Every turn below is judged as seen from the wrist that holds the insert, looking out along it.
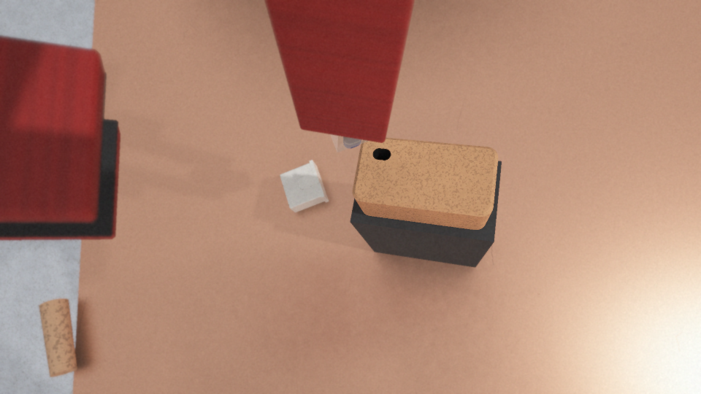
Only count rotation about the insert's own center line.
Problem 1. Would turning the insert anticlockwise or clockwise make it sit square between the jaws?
clockwise
